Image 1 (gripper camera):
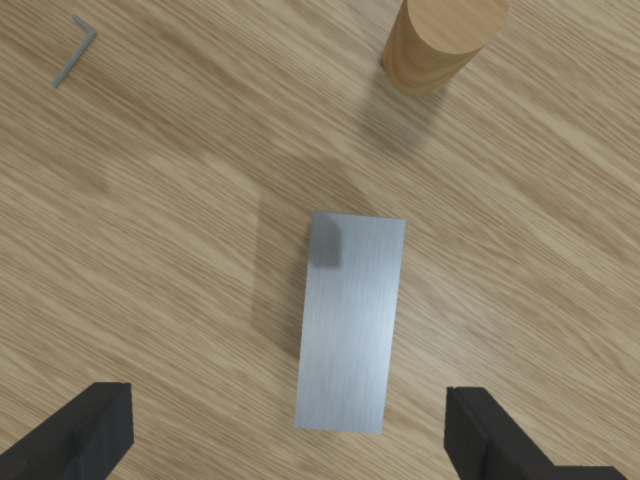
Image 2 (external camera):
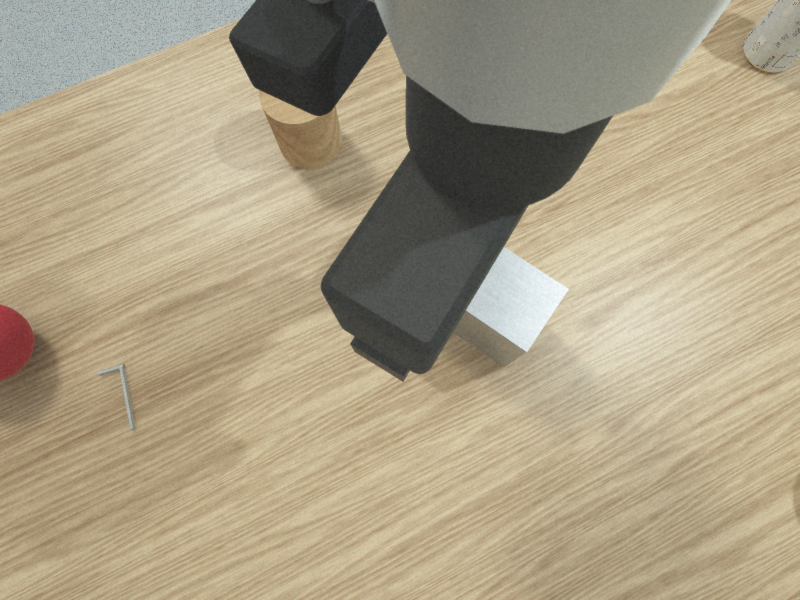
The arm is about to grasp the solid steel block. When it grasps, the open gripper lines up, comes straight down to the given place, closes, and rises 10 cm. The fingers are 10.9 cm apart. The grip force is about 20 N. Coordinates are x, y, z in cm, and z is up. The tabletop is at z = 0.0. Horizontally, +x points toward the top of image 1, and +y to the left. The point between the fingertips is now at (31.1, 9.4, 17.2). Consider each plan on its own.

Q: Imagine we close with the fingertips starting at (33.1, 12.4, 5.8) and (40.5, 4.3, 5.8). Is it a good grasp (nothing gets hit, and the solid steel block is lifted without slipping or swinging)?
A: No.

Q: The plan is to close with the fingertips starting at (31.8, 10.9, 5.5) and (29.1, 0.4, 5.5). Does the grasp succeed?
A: No

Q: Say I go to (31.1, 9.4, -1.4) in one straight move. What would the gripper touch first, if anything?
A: The solid steel block

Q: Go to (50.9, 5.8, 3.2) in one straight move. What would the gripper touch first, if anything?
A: The cylinder
